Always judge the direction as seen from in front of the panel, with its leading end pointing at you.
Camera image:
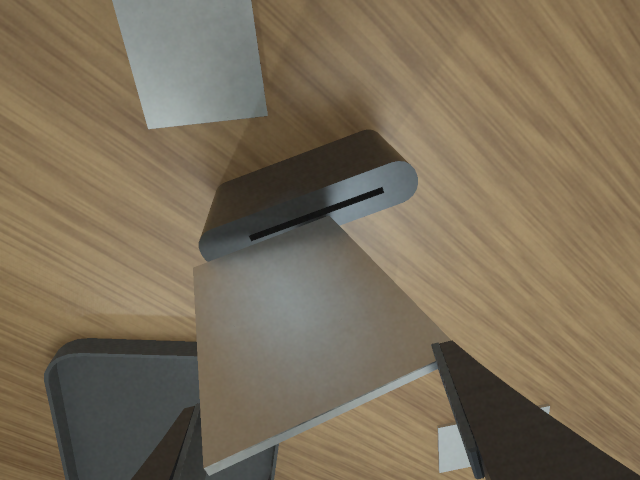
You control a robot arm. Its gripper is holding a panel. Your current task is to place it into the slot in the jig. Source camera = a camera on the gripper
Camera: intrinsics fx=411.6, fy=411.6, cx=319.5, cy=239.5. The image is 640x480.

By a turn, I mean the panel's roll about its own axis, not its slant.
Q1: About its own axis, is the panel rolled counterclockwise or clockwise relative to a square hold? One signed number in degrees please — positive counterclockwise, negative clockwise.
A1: 4
